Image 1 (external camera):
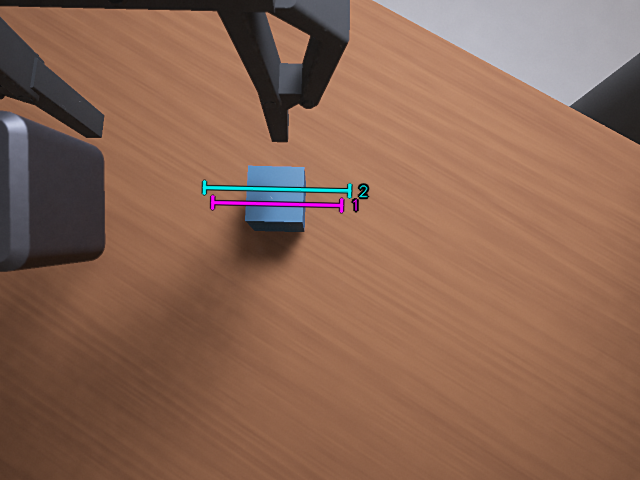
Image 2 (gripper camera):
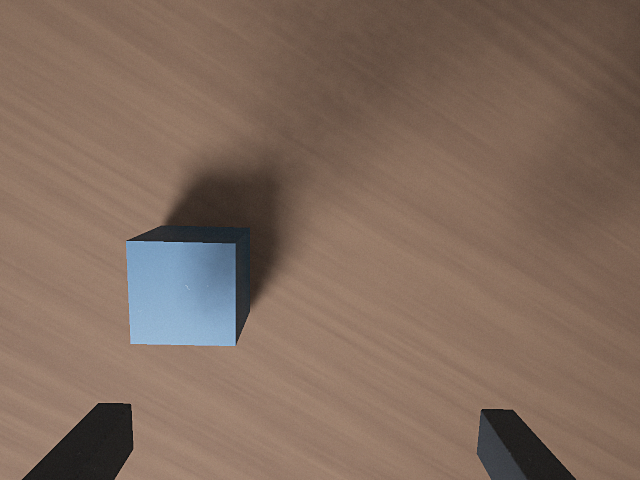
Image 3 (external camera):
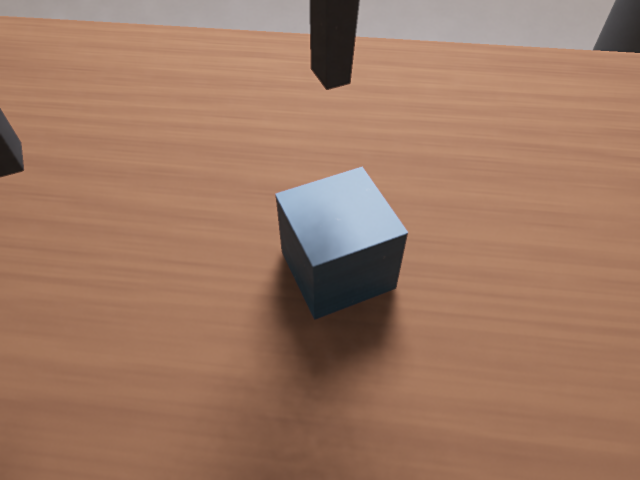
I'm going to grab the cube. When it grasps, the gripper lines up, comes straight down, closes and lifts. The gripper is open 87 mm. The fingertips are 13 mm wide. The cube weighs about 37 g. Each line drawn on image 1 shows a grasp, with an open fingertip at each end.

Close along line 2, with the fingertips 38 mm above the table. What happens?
The fingers miss it, and close on air.

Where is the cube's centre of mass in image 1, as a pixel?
(278, 200)
